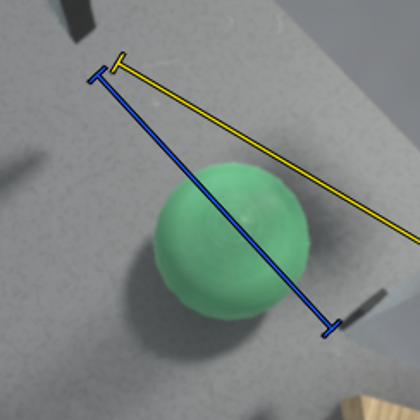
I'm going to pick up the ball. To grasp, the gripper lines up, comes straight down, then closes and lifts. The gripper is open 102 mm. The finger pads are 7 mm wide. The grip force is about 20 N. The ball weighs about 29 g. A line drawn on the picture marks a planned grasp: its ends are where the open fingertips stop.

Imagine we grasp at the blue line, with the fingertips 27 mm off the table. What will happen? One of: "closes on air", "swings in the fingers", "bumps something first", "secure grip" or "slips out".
secure grip
